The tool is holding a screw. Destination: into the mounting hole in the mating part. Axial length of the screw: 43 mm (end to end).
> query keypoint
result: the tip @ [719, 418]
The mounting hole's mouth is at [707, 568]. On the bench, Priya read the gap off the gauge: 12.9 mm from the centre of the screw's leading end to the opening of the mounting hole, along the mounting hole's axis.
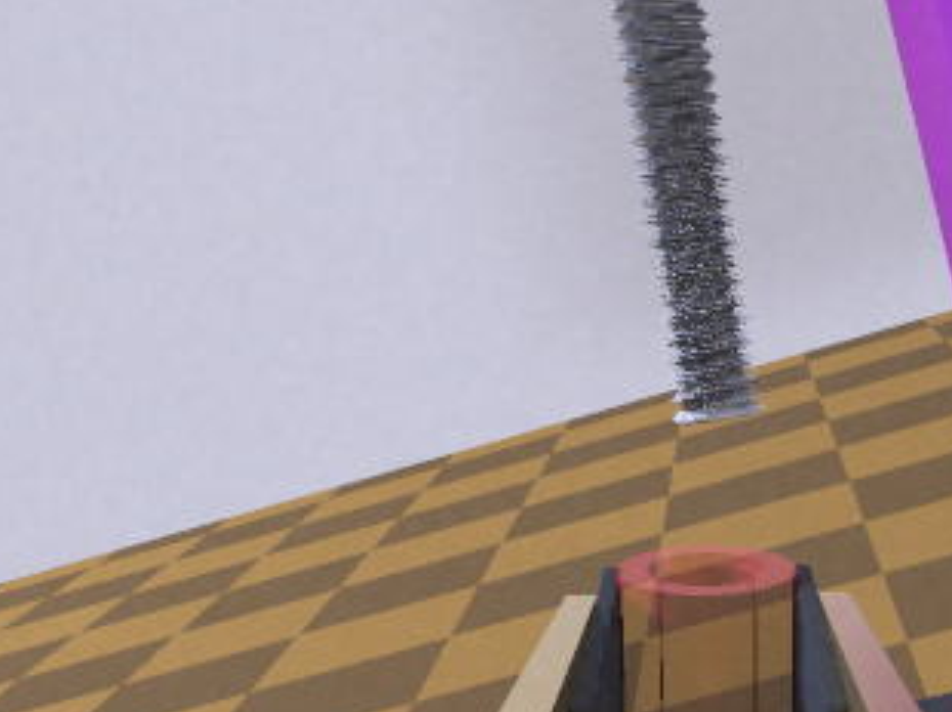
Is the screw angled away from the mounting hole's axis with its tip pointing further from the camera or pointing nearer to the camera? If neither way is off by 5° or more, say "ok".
nearer
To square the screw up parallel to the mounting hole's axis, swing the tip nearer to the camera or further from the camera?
further
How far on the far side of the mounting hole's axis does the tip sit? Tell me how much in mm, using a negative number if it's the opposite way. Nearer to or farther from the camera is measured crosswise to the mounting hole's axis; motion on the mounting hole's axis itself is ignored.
-9.4
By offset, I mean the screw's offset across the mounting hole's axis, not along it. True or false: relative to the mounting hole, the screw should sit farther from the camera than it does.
True
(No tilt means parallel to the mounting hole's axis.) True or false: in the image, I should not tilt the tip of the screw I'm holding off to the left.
False
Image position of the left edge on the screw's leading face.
[675, 424]
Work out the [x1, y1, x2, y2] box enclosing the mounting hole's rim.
[658, 555, 755, 582]
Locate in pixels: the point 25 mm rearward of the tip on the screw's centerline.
[659, 13]
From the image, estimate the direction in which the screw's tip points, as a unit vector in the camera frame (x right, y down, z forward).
[0.15, 0.96, 0.23]
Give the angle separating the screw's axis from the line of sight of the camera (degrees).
86°
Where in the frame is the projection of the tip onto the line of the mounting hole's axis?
[705, 391]
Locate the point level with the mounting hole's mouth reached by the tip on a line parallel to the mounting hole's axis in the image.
[721, 607]
